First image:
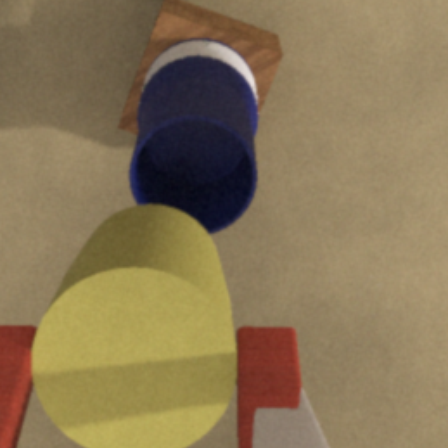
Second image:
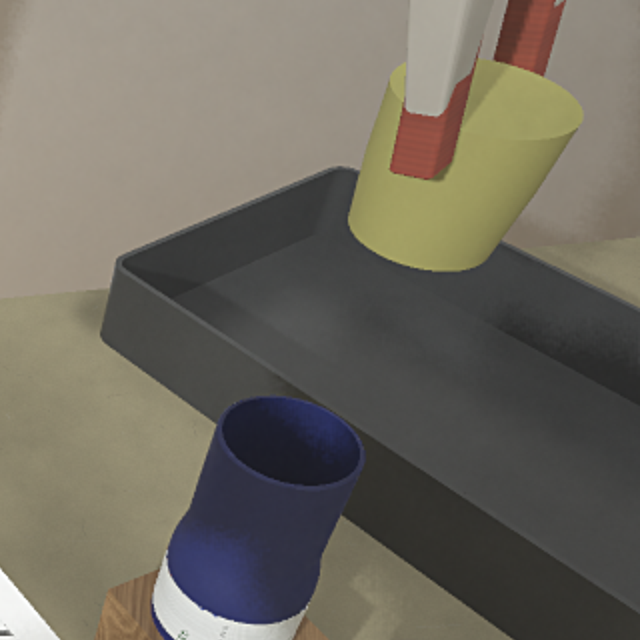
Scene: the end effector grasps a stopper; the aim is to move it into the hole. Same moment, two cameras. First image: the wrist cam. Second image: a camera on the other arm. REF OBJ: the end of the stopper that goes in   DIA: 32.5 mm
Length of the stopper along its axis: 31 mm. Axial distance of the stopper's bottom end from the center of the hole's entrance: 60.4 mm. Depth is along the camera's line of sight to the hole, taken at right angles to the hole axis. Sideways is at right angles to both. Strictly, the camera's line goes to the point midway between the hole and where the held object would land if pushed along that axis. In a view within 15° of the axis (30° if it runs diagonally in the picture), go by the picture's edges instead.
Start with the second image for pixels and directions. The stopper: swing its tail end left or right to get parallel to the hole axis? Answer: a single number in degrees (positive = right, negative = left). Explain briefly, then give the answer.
Leading end at (418, 232)
30 mm back along its center line: (481, 101)
If it were straight, that would be at (475, 99)
The difference has a component of 6.4 px right
At about 5.73 px/mm, that's 6.4 / 5.73 = 1.1 mm
Its tail end leans asin(1.1 / 30) = 2° that way, so its leading end points left
Final answer: -2
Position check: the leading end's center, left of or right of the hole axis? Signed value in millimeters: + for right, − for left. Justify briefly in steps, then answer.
Leading end at (418, 232), hole at (290, 439)
Gap along the axis ≈ 60.4 mm
Pushed straight in, it lands at (329, 439)
Its miss has a component of 36.4 px right
Scale that way ≈ 4.33 px/mm
Offset = 36.4 / 4.33 = 8.4 mm
Final answer: 8.4
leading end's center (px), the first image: (150, 271)
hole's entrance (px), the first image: (193, 177)
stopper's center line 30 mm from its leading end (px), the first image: (135, 360)
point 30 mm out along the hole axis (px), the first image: (189, 230)
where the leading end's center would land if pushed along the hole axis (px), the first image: (168, 152)
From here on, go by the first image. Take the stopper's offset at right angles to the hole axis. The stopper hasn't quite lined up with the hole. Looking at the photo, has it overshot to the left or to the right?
It has overshot to the left.
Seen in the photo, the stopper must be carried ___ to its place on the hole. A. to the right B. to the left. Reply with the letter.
A
